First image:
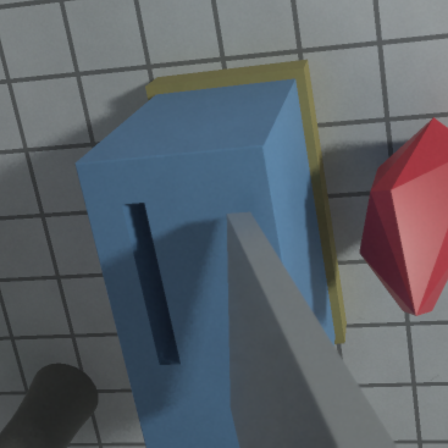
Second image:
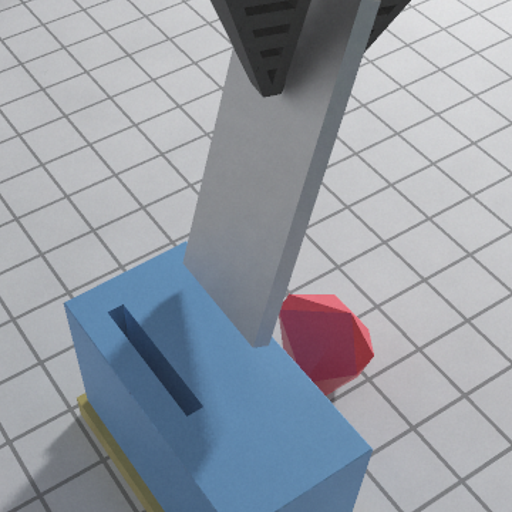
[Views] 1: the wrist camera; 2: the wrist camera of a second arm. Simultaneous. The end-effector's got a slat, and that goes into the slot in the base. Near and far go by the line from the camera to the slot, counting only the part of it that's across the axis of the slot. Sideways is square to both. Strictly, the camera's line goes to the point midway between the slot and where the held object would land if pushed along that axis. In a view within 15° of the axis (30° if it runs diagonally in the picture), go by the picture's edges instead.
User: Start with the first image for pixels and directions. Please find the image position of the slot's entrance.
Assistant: [152, 286]

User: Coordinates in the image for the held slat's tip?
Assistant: [240, 309]

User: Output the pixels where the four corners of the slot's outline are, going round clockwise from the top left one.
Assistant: [121, 204], [144, 202], [180, 364], [159, 365]

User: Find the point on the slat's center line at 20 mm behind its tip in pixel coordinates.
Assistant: [255, 352]

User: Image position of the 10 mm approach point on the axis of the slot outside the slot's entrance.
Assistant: [137, 312]

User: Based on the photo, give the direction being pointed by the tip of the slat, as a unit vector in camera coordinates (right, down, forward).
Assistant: [-0.23, -0.06, 0.97]

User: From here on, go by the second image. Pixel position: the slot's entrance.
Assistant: [153, 357]

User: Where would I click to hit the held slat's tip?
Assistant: [223, 302]

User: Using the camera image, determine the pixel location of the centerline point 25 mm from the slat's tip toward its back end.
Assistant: [244, 226]

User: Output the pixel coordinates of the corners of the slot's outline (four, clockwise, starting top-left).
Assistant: [107, 312], [123, 304], [203, 406], [186, 416]

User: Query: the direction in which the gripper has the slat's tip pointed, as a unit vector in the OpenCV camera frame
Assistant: [-0.21, 0.80, 0.56]

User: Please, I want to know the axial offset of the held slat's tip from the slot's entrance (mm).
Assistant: 10

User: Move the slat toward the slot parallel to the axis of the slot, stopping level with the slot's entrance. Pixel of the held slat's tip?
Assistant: [222, 322]

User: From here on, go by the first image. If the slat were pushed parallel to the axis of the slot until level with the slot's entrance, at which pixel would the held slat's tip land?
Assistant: [248, 284]

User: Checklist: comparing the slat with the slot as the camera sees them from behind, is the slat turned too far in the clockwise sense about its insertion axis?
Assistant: Yes

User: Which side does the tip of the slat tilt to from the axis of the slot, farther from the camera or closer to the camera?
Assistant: farther

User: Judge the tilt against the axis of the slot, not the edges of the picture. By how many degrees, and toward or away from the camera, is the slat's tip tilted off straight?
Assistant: 19 degrees, away from the camera.

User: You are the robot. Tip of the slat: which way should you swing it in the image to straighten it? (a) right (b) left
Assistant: a

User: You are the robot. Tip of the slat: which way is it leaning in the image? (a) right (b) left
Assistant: b

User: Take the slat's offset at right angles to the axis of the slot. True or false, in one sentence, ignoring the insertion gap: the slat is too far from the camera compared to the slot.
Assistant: False, it is not too far from the camera.

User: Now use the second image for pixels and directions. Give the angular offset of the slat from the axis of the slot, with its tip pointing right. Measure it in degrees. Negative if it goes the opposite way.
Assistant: -14

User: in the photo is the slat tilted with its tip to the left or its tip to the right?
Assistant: left
